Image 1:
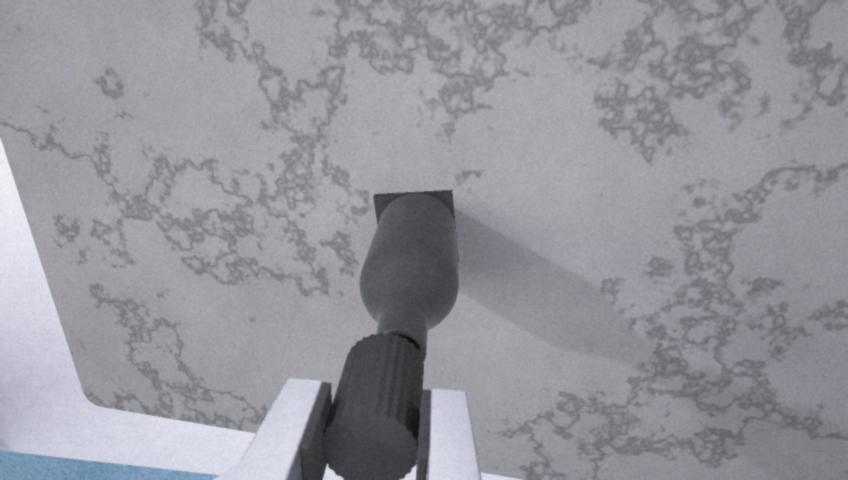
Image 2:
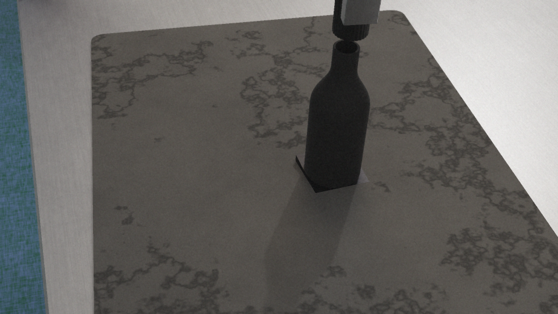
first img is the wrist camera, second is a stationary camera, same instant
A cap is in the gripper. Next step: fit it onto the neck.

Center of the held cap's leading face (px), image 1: (385, 366)
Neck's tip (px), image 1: (399, 352)
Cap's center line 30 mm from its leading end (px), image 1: (370, 447)
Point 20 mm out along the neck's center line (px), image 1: (392, 397)
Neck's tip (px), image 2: (346, 46)
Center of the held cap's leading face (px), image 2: (350, 30)
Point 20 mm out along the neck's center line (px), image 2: (349, 19)
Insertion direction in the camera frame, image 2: [-0.04, 0.73, 0.68]
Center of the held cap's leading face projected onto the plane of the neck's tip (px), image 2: (348, 43)
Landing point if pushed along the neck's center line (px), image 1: (388, 346)

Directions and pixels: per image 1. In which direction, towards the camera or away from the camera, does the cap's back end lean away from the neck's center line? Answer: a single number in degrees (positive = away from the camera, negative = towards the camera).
0.0

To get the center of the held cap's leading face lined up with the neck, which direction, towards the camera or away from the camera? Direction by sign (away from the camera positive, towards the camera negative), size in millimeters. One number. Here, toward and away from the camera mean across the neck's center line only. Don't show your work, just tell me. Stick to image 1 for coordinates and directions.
1.7

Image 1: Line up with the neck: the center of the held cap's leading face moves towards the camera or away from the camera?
Away

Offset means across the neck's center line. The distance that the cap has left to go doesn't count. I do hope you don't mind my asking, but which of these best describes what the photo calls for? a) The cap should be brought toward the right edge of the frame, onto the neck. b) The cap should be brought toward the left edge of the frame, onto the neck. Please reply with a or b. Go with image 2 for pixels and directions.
b

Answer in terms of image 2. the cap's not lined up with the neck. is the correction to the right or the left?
to the left
